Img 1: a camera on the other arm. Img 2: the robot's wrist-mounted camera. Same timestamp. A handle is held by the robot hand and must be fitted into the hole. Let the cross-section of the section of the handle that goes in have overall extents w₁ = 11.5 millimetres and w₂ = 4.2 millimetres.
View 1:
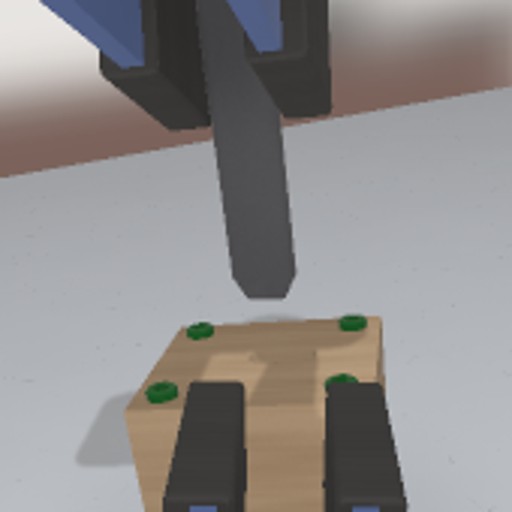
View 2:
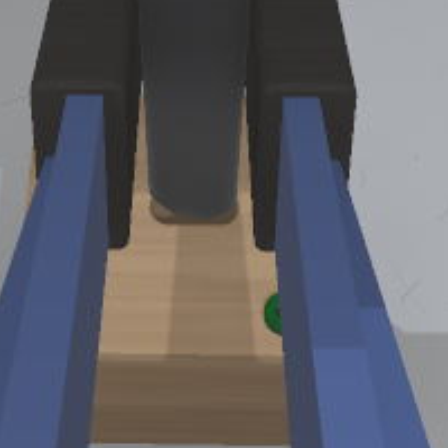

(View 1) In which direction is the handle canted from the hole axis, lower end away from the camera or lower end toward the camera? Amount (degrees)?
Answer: 0°
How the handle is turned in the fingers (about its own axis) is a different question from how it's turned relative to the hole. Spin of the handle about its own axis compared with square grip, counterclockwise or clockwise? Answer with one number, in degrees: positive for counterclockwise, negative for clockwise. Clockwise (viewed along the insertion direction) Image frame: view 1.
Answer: -10
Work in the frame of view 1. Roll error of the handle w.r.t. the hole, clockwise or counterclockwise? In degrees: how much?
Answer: clockwise, 10°
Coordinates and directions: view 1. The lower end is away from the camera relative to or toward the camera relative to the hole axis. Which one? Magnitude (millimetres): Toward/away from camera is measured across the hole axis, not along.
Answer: toward, 7.4 mm
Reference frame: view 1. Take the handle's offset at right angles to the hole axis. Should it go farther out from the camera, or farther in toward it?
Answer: Farther out from the camera, 7.4 mm.
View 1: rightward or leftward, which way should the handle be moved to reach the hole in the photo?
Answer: rightward
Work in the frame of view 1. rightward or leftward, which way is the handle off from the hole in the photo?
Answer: leftward
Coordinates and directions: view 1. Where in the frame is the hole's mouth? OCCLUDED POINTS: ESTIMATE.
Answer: (282, 356)
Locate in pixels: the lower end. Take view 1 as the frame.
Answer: (266, 297)
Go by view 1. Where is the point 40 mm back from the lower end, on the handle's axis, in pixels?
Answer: (236, 47)
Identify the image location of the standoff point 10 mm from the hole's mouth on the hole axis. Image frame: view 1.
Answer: (276, 305)
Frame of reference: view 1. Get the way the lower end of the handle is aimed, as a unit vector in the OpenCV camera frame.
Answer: [0.11, 0.89, 0.44]
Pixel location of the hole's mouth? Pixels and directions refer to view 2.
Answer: (194, 207)
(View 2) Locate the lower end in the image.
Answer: (192, 208)
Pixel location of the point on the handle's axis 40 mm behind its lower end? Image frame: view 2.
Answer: (193, 25)
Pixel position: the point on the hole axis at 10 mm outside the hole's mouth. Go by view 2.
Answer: (194, 173)
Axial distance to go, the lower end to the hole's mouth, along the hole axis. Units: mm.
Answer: 14.0 mm
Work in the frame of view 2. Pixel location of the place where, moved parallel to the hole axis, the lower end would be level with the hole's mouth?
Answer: (192, 255)
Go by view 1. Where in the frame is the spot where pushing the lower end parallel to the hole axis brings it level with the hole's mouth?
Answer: (275, 372)
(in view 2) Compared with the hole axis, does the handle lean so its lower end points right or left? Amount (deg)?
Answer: 0°
